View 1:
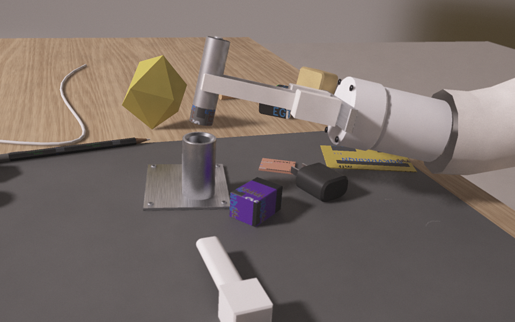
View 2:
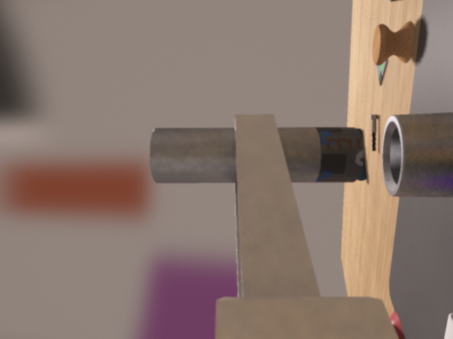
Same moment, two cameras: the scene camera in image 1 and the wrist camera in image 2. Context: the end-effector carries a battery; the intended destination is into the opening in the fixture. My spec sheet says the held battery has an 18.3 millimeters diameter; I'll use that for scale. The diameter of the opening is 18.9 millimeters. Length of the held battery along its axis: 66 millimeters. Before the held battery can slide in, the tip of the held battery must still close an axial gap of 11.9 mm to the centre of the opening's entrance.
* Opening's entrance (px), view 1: (199,137)
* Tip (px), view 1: (200,122)
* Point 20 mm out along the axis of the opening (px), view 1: (199,113)
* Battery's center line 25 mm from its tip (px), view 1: (207,91)
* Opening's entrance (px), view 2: (391,155)
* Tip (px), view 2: (352,154)
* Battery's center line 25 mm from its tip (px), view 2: (277,155)
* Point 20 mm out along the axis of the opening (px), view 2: (326,157)
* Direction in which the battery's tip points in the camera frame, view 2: [1.00, 0.00, 0.00]
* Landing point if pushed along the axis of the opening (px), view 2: (392,154)
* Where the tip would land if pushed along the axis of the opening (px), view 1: (200,137)
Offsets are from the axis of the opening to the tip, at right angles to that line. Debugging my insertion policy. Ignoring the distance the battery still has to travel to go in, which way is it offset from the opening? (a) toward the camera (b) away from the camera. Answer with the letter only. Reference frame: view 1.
b
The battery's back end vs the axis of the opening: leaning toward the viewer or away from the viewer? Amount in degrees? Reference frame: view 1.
8° away
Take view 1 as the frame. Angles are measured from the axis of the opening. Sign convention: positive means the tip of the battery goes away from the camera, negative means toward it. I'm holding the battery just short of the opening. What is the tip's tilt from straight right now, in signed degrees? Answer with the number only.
-8
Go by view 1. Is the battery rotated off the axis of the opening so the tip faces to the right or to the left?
Left
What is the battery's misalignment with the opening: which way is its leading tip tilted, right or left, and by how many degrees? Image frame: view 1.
Left, 11 degrees
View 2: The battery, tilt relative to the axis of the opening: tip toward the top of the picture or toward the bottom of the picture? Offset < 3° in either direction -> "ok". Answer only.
ok
